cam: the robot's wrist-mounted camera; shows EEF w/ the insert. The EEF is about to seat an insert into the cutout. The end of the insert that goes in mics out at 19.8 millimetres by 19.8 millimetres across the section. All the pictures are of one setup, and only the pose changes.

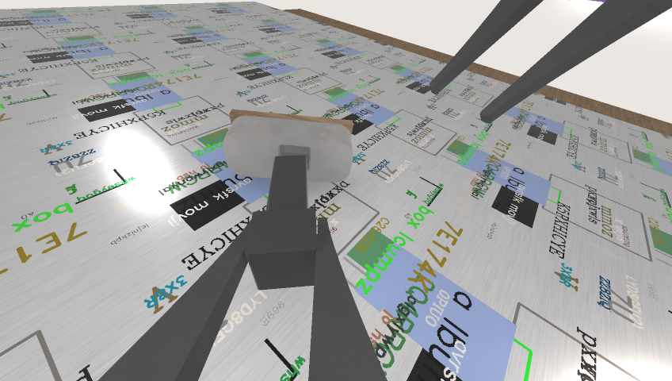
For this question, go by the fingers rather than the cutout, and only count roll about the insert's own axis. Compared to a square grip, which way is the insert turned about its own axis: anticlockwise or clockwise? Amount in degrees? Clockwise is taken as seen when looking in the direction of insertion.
0 deg
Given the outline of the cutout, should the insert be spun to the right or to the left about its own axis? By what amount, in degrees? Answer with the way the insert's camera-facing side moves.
right, 6 deg

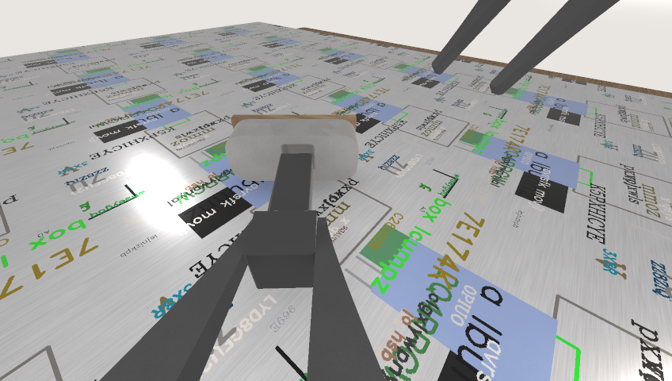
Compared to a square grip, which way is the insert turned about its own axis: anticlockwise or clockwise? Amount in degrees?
0 deg
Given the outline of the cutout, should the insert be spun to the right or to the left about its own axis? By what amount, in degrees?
0 deg

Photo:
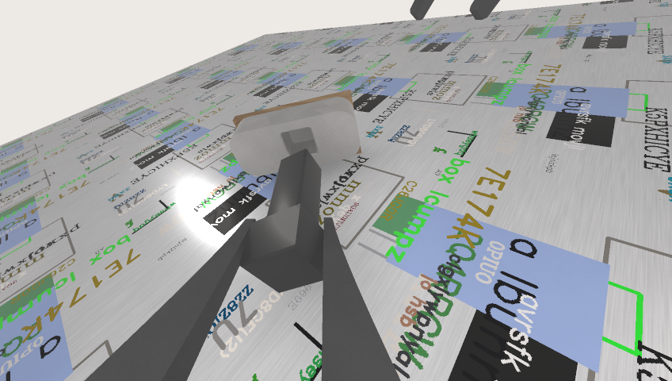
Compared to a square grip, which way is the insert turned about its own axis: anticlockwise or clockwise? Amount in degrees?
anticlockwise, 29 deg
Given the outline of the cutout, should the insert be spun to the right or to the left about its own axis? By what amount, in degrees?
right, 15 deg

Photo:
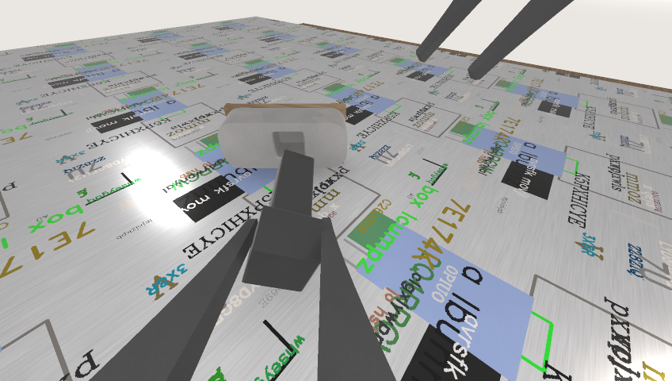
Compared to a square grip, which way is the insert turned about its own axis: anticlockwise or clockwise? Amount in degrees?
clockwise, 22 deg
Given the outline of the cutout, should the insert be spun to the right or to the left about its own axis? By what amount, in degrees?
left, 22 deg

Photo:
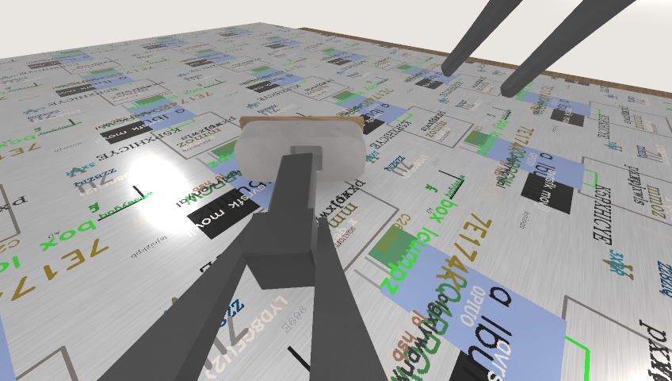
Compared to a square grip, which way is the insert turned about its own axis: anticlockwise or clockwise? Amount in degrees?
anticlockwise, 7 deg
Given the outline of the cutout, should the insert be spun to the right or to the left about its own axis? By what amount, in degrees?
right, 7 deg

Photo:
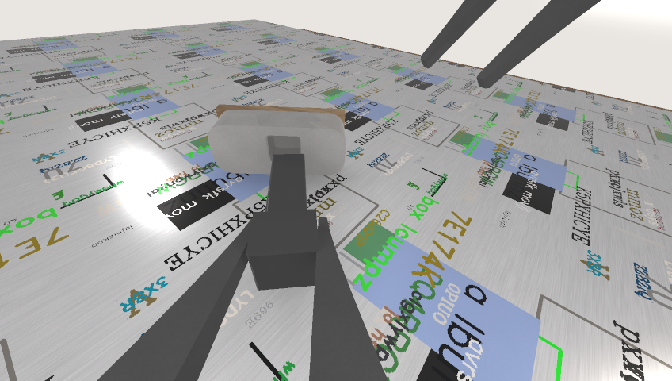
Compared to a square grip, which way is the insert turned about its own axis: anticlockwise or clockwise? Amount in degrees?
clockwise, 2 deg
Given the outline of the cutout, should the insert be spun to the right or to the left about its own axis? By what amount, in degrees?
0 deg

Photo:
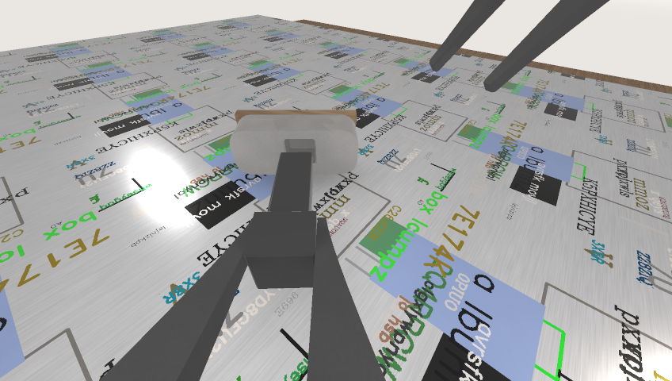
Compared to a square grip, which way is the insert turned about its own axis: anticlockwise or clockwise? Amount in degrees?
0 deg
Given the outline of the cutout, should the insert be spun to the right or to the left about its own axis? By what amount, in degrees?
0 deg

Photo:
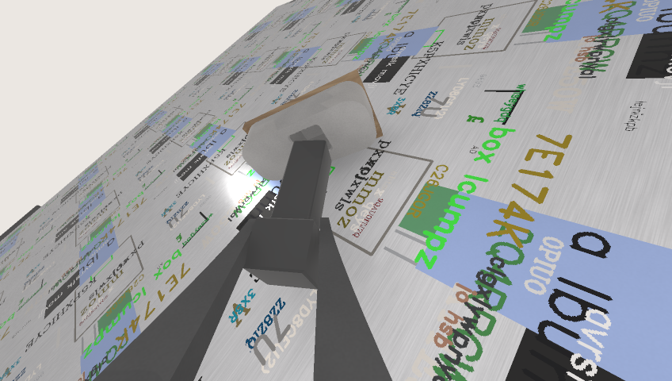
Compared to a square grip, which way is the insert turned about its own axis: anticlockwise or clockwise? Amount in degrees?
anticlockwise, 12 deg
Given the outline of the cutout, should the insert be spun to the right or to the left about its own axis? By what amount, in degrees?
left, 16 deg
